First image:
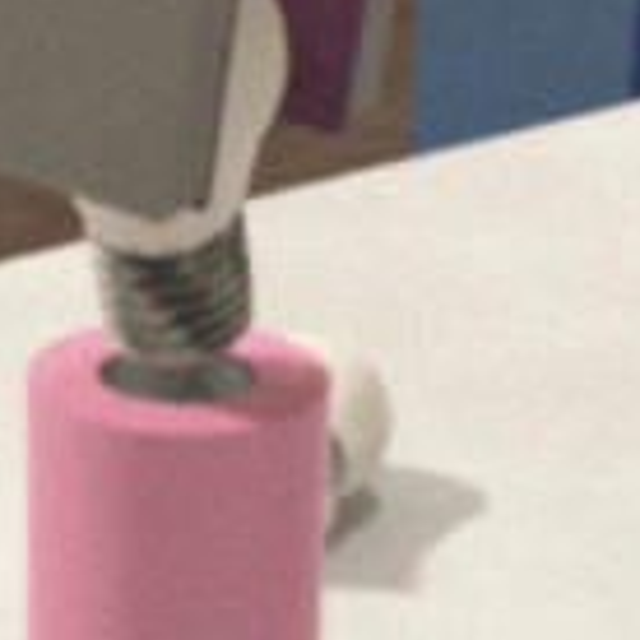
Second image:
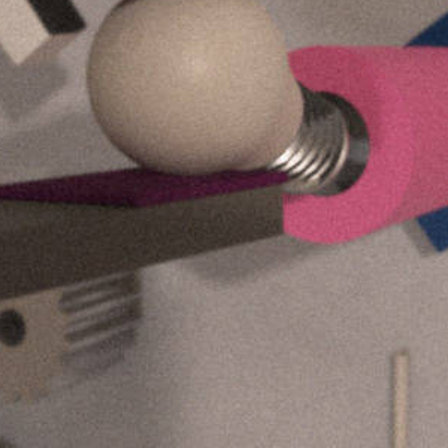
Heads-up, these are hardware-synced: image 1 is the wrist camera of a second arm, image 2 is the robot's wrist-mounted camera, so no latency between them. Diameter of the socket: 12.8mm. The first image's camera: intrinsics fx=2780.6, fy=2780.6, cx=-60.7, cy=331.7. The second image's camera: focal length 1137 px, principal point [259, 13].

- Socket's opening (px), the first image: [178, 373]
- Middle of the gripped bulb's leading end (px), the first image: [179, 320]
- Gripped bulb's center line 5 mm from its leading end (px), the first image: [172, 270]
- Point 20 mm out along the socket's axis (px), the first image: [183, 126]
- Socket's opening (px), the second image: [320, 143]
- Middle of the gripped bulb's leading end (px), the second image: [305, 147]
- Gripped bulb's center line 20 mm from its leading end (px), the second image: [214, 91]
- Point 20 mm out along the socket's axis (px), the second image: [240, 157]
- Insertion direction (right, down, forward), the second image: [0.47, 0.03, 0.88]
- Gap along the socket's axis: 4.3 mm
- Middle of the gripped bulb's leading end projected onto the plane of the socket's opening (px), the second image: [321, 144]
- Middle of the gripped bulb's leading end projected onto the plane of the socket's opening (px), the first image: [178, 372]
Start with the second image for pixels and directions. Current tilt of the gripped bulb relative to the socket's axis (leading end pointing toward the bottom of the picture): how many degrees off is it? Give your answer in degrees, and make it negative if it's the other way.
+20.9
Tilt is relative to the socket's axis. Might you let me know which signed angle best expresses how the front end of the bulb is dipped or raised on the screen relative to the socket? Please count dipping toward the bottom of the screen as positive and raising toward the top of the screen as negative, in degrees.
+20.9°
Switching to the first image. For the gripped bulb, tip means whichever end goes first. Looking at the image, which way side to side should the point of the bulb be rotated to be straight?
Left
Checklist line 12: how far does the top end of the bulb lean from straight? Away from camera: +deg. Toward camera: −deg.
-19.8°
